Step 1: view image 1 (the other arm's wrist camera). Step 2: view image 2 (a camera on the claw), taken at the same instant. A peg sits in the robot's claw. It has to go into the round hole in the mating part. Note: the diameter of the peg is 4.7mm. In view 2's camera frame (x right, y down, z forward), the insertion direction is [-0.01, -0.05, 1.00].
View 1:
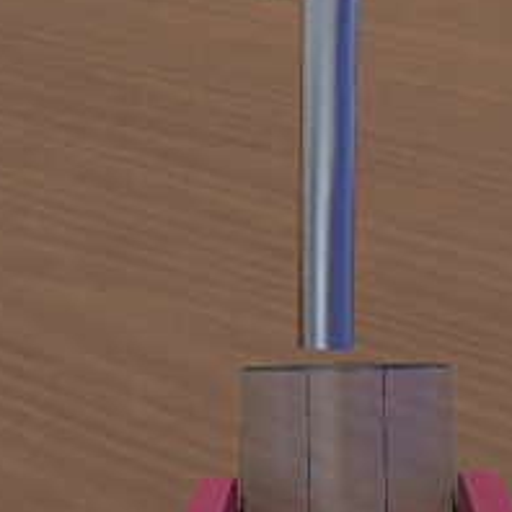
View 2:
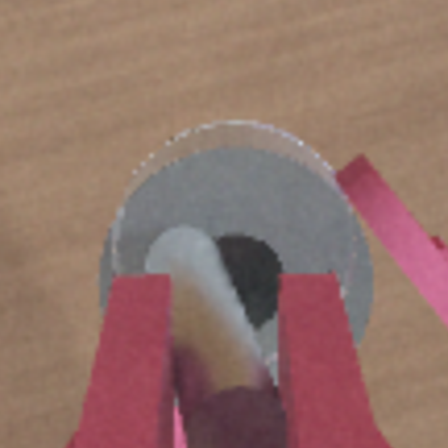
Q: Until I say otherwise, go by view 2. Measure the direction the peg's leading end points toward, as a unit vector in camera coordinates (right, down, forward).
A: [-0.08, -0.09, 0.99]

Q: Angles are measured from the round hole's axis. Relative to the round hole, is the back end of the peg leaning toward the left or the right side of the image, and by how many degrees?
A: Toward the right side, 4 degrees

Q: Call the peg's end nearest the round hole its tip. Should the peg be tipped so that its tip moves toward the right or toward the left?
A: Its tip should move toward the right.

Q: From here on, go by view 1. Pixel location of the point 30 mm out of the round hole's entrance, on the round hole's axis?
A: (338, 0)

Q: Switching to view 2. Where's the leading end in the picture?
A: (183, 263)

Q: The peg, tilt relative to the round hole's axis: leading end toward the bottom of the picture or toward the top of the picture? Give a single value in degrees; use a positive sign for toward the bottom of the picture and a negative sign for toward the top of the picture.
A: -2

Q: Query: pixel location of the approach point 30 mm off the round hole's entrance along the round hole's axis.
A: (239, 364)

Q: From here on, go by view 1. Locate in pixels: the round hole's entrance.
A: (345, 367)

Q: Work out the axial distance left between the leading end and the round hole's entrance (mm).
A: 1.7

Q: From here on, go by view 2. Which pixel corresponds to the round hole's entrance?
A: (236, 284)

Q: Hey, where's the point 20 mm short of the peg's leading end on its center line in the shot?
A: (202, 323)

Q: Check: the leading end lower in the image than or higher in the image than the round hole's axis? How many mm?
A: 1.5 mm higher

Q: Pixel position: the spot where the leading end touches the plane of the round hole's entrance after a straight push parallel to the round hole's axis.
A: (183, 260)

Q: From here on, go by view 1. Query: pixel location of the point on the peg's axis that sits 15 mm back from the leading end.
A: (327, 168)

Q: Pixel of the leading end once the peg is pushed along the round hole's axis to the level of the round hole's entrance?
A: (325, 369)

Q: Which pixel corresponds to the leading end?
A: (325, 349)

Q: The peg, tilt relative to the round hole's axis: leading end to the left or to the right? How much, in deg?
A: 2° left

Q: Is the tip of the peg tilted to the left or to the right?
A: The tip is tilted to the left.
